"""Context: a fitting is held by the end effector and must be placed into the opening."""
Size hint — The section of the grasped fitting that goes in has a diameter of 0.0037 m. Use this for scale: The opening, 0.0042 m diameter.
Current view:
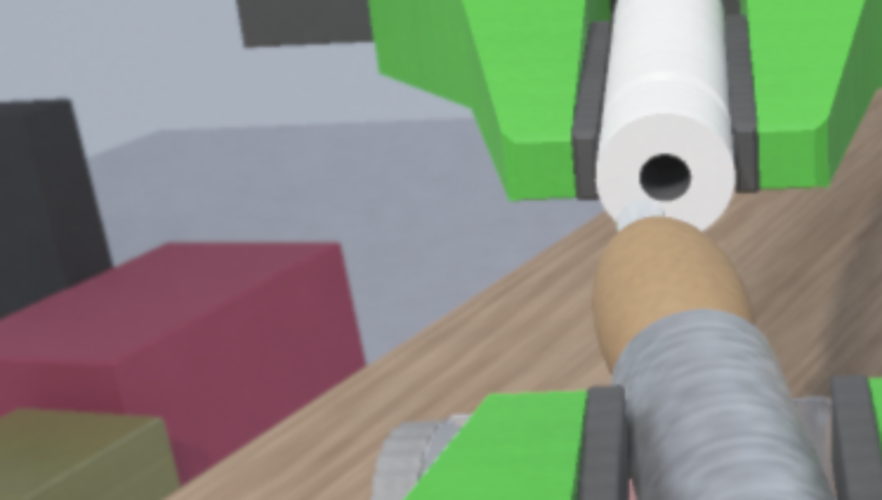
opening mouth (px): (665, 177)
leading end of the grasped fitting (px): (640, 220)
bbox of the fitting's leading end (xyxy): [616, 198, 665, 243]
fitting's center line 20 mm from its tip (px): (688, 363)
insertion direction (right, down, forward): [0.01, -0.43, 0.90]
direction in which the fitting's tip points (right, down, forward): [-0.16, -0.45, 0.88]
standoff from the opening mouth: 10.0 mm
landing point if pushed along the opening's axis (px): (643, 167)
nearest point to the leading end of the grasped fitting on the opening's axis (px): (663, 232)
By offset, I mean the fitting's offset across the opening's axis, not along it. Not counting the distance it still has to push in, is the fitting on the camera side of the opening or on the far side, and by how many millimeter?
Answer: On the camera side, 0.8 mm.
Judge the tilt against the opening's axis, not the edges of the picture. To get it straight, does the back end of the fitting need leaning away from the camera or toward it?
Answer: Toward the camera
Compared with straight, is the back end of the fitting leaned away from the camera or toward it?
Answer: Away from the camera
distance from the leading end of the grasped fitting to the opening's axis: 1.9 mm
